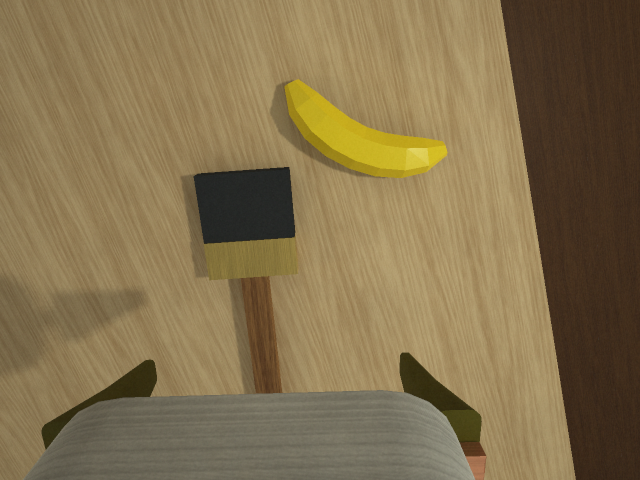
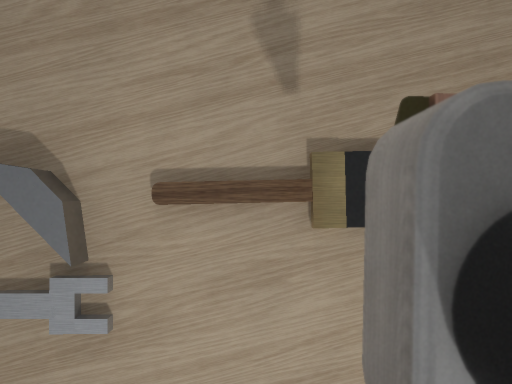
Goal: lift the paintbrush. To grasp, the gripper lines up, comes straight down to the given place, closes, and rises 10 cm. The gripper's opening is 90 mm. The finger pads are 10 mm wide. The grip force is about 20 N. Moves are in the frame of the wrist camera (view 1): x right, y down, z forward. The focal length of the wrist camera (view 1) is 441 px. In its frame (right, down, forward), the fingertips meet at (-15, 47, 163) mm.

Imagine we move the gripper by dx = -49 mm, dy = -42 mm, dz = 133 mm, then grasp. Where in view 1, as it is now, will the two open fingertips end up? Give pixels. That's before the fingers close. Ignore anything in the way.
(156, 249) and (290, 245)

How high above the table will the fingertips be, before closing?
11 mm

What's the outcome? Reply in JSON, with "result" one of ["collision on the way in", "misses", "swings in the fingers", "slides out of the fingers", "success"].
{"result": "collision on the way in"}

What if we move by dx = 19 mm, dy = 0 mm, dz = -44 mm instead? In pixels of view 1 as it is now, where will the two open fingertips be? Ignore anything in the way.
(163, 419) and (498, 409)

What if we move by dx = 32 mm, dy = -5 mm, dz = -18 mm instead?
(233, 371) and (507, 364)

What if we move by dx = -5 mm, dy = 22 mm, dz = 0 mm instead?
(143, 430) and (386, 423)

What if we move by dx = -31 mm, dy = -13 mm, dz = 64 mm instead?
(142, 308) and (317, 304)
